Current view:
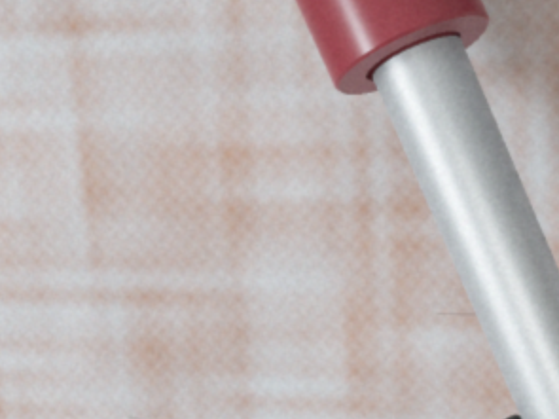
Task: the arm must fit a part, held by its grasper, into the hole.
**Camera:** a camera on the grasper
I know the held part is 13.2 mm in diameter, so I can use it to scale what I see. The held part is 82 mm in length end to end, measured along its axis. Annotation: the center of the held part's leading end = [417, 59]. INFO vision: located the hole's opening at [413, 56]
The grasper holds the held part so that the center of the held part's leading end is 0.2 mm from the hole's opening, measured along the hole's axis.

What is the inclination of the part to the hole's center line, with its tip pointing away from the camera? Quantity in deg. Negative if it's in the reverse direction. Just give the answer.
0

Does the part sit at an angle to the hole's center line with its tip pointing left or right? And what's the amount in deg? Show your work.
Tip at [417, 59]
30 mm back along its center line: [505, 264]
If it were straight, that would be at [508, 263]
The difference has a component of 2.5 px left
At about 7.16 px/mm, that's 2.5 / 7.16 = 0.3 mm
Its back end leans asin(0.3 / 30) = 1° that way, so its tip points right
So: 1° right

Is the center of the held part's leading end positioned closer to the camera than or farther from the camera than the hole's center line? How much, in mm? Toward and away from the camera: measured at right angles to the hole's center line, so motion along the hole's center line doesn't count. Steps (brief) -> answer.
Tip at [417, 59], hole at [413, 56]
Gap along the axis ≈ 0.2 mm
Pushed straight in, it lands at [416, 57]
Its miss has a component of 1.9 px farther from the camera
Scale that way ≈ 1.89 px/mm
Offset = 1.9 / 1.89 = 1.0 mm
So: 1.0 mm farther

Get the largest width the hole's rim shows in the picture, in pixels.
104

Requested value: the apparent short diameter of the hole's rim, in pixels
27

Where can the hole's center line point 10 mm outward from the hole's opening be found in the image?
[444, 126]

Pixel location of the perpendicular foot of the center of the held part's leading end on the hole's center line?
[414, 58]
